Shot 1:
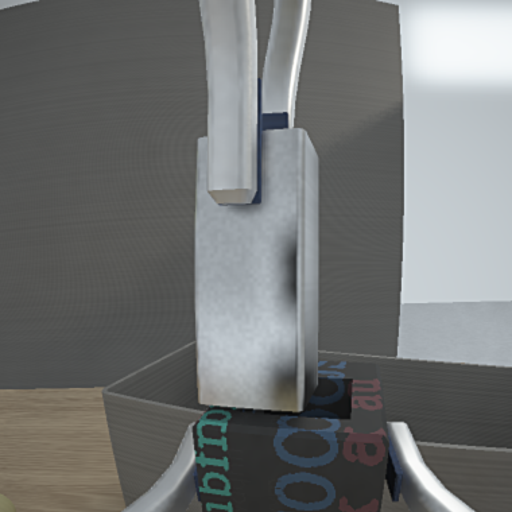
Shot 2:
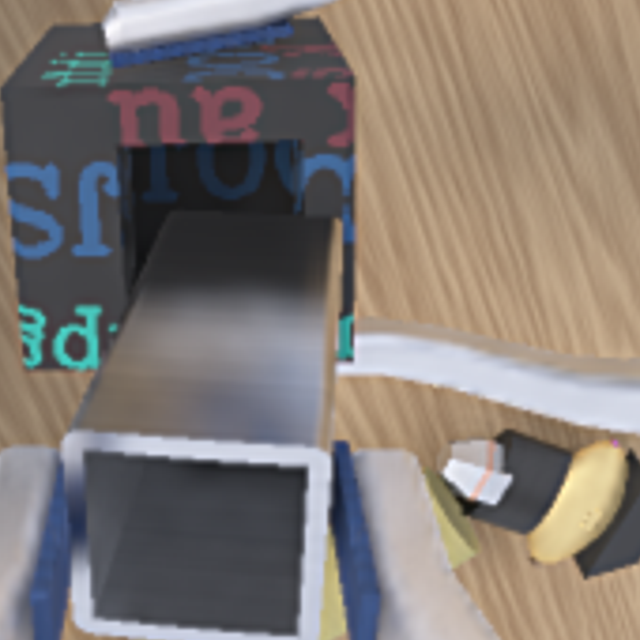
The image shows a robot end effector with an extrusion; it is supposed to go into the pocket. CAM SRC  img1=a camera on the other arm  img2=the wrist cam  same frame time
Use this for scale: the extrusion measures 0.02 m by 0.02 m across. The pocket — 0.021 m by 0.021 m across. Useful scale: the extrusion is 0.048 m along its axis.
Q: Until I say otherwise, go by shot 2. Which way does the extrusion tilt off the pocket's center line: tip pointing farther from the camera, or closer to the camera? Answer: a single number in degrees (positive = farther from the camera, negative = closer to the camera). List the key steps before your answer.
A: Tip at (252, 294)
30 mm back along its center line: (222, 428)
If it were straight, that would be at (263, 421)
The difference has a component of 5.7 px farther from the camera
At about 9.52 px/mm, that's 5.7 / 9.52 = 0.6 mm
Its rear end leans asin(0.6 / 30) = 1° that way, so its tip points closer to the camera
Answer: -1
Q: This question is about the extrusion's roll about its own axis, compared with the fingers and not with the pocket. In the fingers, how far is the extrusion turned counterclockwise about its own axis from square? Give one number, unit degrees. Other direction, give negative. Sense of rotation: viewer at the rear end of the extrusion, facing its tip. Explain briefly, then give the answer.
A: Across its tip, its midline runs from (166, 290) to (340, 299)
Square in the fingers, that would run from (166, 290) to (340, 299)
So it's rolled about 0°
Answer: 0
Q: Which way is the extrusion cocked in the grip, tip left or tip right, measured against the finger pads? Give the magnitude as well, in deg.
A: Right, 7 degrees
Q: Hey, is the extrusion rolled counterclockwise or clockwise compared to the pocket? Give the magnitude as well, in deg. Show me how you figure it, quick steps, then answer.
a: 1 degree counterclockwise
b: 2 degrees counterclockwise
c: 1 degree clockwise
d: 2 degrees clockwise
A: Across its tip, its midline runs from (166, 290) to (340, 299)
Matched to the pocket, that would run from (166, 293) to (340, 296)
So it's rolled about 2° clockwise
Answer: d
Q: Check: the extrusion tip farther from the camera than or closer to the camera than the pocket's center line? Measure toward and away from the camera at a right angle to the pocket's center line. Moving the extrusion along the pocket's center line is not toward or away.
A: Farther
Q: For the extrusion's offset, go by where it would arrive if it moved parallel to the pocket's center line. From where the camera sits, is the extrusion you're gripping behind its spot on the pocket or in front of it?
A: Behind
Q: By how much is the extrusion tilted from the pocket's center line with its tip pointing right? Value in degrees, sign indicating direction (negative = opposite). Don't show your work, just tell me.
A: 7
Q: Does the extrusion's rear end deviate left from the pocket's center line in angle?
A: Yes
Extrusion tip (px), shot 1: (262, 393)
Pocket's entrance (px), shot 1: (301, 394)
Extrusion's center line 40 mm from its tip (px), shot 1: (261, 189)
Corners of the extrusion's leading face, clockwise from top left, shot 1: (195, 403), (231, 378), (318, 383), (303, 411)
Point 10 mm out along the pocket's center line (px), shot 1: (302, 348)
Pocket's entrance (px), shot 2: (212, 231)
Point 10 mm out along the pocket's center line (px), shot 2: (212, 262)
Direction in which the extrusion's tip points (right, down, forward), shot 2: [0.14, -0.26, 0.95]
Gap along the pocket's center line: 1.6 mm
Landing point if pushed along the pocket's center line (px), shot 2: (252, 289)
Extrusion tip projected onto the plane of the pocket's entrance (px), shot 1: (262, 400)
